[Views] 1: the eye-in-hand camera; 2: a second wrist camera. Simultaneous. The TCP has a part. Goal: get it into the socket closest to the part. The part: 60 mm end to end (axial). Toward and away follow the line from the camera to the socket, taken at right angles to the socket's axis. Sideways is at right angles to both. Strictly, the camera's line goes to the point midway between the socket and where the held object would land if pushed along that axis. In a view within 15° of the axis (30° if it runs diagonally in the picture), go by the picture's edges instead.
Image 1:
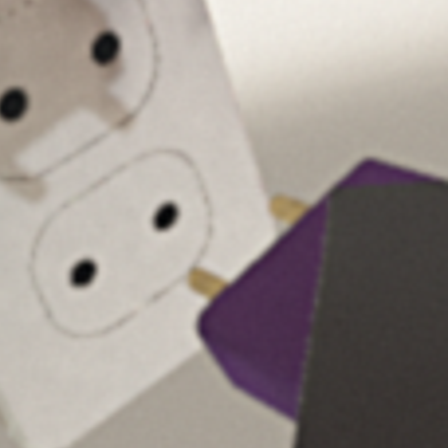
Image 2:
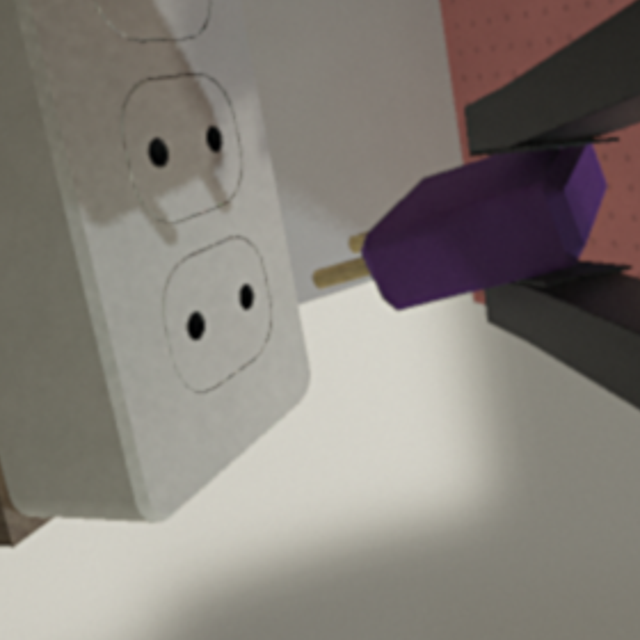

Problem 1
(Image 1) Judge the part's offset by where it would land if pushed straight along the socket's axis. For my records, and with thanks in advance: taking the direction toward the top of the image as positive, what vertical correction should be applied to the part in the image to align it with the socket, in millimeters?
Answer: -12 mm

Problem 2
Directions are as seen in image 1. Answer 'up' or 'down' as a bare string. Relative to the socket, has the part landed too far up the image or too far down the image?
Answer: up

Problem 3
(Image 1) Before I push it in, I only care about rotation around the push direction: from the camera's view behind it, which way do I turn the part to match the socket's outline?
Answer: Clockwise

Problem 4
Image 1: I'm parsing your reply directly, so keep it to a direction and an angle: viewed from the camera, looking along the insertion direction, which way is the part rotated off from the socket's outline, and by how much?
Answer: counterclockwise 8°

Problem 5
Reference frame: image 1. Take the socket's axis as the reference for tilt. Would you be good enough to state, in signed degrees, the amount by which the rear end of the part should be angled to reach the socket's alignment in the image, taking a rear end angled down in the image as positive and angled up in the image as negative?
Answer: +5°

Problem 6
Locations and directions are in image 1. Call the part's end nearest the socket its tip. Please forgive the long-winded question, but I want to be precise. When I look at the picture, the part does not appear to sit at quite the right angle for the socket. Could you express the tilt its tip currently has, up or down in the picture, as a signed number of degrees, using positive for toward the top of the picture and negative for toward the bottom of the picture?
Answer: -5°

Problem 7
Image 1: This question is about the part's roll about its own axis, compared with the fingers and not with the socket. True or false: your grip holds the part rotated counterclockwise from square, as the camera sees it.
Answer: True

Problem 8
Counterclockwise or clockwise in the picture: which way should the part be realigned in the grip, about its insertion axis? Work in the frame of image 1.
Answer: clockwise

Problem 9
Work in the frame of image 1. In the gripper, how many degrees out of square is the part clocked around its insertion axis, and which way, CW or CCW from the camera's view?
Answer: 16° CCW

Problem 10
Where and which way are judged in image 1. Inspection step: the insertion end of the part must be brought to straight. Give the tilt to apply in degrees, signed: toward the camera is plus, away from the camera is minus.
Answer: 11°

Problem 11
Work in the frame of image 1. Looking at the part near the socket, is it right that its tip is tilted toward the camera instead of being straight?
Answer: No
